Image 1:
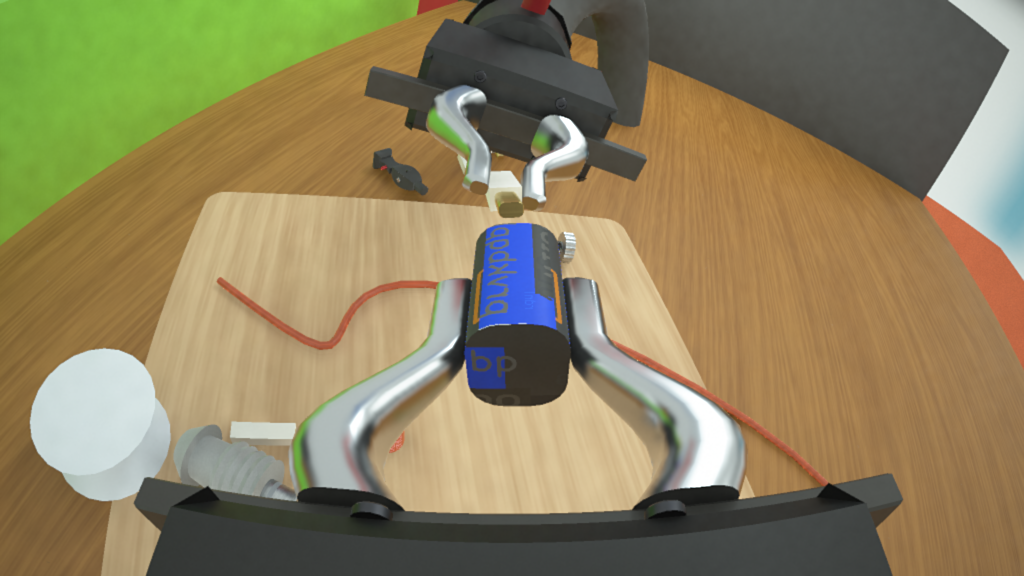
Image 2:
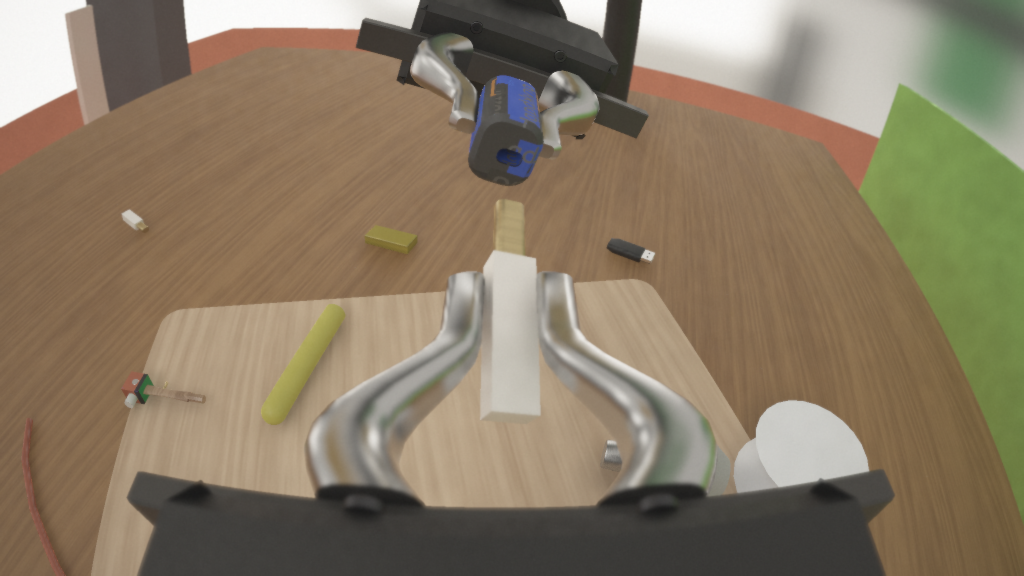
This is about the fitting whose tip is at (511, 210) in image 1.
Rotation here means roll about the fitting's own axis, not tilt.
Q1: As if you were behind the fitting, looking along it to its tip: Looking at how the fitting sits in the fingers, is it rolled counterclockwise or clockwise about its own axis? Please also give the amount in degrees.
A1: 20° clockwise

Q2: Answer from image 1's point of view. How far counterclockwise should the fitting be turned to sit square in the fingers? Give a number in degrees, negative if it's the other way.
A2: -20

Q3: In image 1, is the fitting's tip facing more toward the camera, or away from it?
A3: toward

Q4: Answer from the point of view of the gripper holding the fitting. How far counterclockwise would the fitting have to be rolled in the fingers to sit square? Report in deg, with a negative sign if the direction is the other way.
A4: +20
